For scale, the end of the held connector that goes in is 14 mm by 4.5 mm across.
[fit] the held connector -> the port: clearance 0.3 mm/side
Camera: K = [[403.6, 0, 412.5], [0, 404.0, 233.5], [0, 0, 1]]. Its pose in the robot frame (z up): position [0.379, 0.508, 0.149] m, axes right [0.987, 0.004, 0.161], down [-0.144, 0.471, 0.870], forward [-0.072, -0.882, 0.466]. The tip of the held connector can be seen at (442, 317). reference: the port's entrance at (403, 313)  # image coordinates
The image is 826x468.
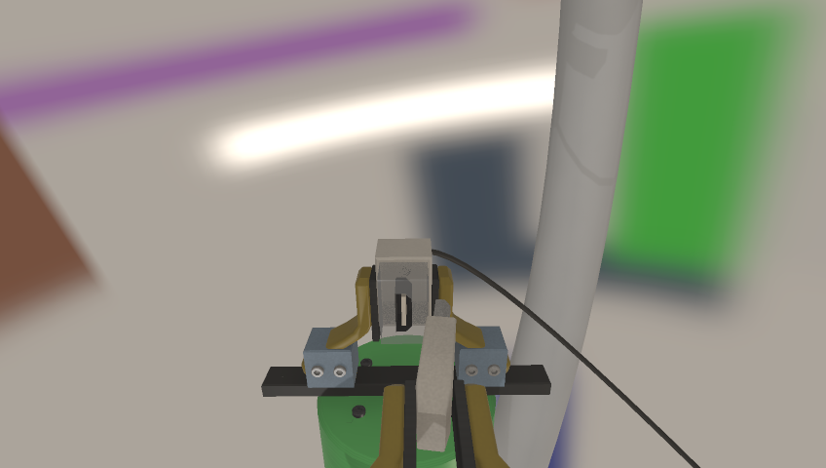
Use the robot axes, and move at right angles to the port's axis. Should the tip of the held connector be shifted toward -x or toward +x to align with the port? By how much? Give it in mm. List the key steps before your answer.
Move to the right ≈ -12.0 mm, along [0.99, 0.00, 0.12]
Move further from the camera ≈ -1.4 mm, along [-0.12, 0.02, 0.99]
x: -12.0 × 0.99 + -1.4 × -0.12 = -11.7 mm
Answer: -x, 11.7 mm
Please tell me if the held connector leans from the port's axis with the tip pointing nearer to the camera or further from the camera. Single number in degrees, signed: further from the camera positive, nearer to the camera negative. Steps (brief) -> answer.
If it were straight, the held connector would be seen about 39° from end-on
It's seen about 39° from end-on
Its rear end leans 39 - 39 = 0°
Answer: 0
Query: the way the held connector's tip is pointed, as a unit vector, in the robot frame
[0.13, -0.99, 0.04]
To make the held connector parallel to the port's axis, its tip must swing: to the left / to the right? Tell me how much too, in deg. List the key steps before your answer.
Tip at (442, 317)
30 mm back along its center line: (434, 396)
If it were straight, that would be at (451, 396)
The difference has a component of 16.2 px to the left
At about 4.13 px/mm, that's 16.2 / 4.13 = 3.9 mm
Its rear end leans asin(3.9 / 30) = 7° that way, so its tip points to the right
Answer: left, 7°
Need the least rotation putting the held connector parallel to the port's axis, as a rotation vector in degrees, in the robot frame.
[1, 0, -7]
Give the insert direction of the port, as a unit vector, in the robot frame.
[0.00, -1.00, 0.02]
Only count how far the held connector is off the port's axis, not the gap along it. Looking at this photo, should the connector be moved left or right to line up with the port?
It should be moved left.
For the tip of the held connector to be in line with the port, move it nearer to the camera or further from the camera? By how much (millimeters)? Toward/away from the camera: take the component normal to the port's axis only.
nearer, 1.4 mm
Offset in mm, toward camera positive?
-1.4 mm
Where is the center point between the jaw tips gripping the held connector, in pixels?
(433, 396)
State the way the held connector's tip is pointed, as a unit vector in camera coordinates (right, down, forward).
[0.13, -0.45, 0.88]
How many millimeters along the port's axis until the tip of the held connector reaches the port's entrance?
1.1 mm
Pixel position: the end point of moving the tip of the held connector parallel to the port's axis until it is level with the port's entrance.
(442, 315)
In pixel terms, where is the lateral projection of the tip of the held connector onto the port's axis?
(403, 315)
